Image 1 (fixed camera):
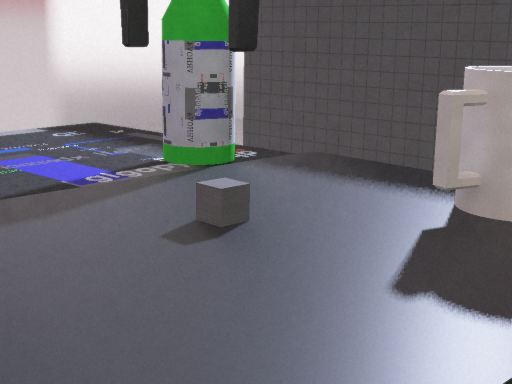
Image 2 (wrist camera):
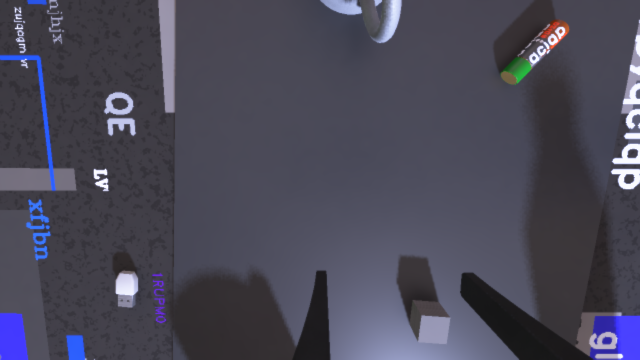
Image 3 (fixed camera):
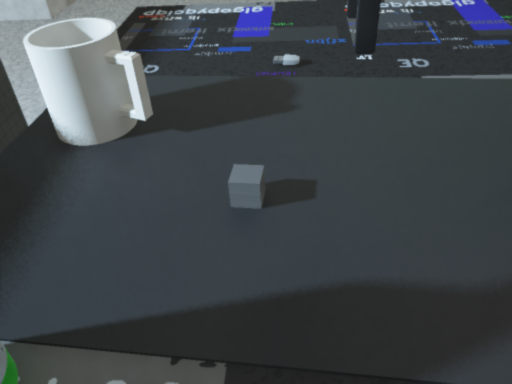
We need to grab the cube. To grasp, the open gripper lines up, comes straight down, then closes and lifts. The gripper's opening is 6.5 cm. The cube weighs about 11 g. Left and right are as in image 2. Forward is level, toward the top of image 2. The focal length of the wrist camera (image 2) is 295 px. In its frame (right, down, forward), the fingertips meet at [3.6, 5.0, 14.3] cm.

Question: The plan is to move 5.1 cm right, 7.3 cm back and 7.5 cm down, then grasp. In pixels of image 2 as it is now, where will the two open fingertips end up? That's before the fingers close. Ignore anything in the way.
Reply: [391, 326] and [475, 327]

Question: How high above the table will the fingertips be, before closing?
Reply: 2.8 cm

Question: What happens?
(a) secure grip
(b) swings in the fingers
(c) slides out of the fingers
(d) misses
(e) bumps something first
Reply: d

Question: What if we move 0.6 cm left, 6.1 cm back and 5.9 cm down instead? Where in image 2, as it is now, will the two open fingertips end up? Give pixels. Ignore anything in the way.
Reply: [316, 324] and [408, 325]

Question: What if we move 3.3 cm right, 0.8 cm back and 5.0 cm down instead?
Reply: [375, 257] and [474, 258]

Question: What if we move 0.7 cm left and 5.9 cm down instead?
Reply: [314, 240] and [409, 242]

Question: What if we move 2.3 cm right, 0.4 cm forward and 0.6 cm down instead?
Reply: [372, 269] and [501, 271]

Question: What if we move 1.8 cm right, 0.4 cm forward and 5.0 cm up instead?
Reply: [385, 342] and [592, 345]

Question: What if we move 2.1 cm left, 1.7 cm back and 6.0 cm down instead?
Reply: [295, 263] and [388, 264]

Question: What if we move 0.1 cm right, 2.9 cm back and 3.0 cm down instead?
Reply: [326, 304] and [435, 306]

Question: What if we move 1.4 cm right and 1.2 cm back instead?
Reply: [354, 305] and [487, 307]
